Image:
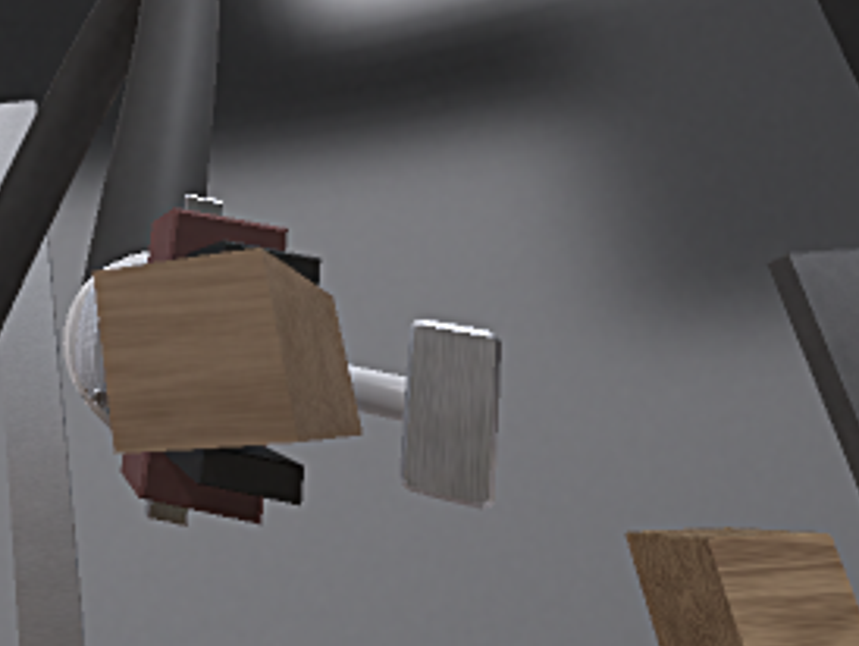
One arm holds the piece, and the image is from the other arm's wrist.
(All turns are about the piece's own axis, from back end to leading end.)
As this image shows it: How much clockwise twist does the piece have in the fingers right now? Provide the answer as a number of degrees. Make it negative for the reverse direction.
-16
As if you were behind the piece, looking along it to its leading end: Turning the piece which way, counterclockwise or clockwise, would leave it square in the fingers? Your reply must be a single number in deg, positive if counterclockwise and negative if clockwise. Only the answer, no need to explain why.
+16
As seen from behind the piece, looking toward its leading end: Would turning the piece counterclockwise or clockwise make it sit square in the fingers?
Counterclockwise
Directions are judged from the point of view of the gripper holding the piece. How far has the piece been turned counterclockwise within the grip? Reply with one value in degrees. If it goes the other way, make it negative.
-16
